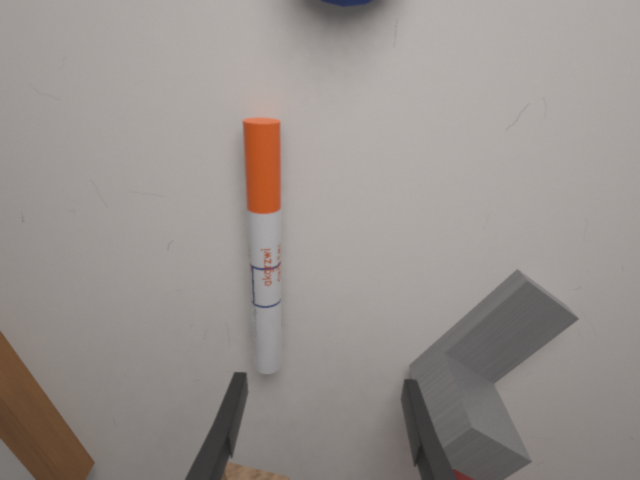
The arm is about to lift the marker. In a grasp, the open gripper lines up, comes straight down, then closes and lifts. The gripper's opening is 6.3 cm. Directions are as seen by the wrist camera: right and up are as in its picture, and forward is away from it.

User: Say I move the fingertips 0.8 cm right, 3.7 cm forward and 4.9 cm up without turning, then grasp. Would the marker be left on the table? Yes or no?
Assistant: Yes

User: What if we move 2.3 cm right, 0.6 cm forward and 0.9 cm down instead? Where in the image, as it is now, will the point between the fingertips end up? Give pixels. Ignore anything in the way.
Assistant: (379, 402)
